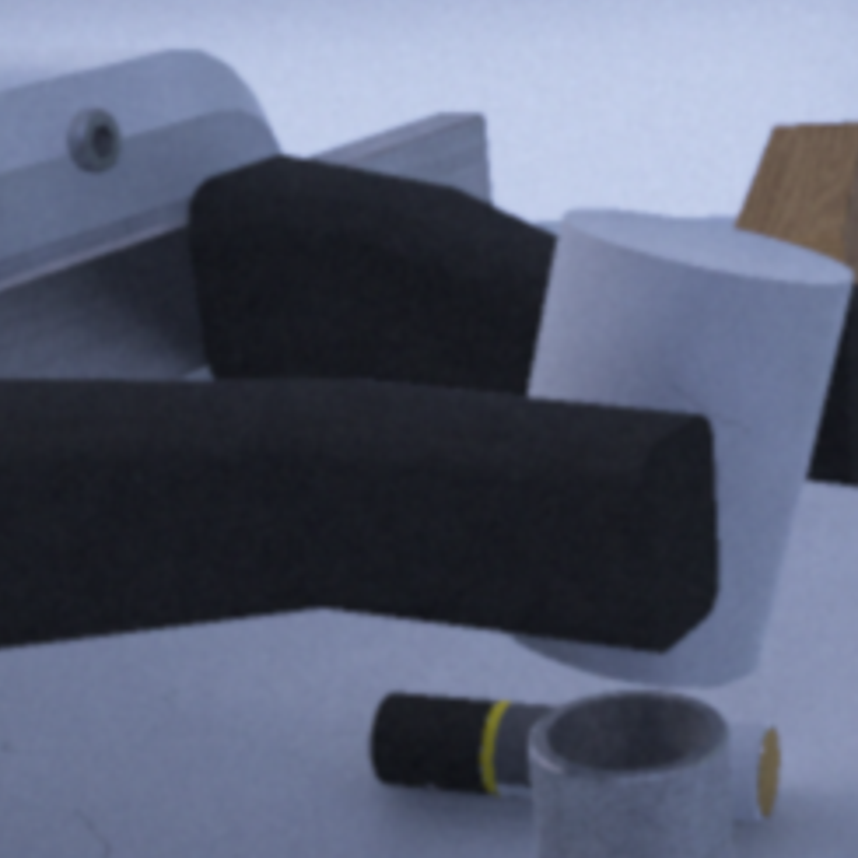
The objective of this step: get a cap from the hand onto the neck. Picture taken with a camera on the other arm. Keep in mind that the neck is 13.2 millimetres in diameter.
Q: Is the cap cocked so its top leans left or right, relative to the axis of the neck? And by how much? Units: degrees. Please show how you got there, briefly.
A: Lower end at [624, 633]
20 mm back along its center line: [689, 330]
If it were straight, that would be at [604, 330]
The difference has a component of 85.8 px right
At about 16.57 px/mm, that's 85.8 / 16.57 = 5.2 mm
Its top leans asin(5.2 / 20) = 15° that way, so its lower end points left
=> right, 15°

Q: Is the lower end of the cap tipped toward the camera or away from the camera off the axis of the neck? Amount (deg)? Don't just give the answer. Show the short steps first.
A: If it were straight, the cap would be seen about 66° from end-on
It's seen about 71° from end-on
Its top leans 71 - 66 = 5° away from the camera, so its lower end points toward the camera
=> toward, 5°

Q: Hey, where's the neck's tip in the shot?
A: [628, 731]

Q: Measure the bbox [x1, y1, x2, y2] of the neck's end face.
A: [527, 687, 728, 779]

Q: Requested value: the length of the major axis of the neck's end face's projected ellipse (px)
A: 201 px

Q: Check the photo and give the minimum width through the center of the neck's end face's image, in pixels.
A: 91 px

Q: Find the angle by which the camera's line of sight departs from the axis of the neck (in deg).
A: 63°

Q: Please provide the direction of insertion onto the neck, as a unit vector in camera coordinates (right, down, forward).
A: [0.07, 0.91, 0.40]

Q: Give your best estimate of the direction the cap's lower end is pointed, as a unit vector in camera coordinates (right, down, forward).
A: [-0.19, 0.92, 0.33]

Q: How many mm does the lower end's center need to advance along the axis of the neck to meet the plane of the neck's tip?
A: 6.9 mm

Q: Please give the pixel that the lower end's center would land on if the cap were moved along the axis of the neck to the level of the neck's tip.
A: [630, 729]
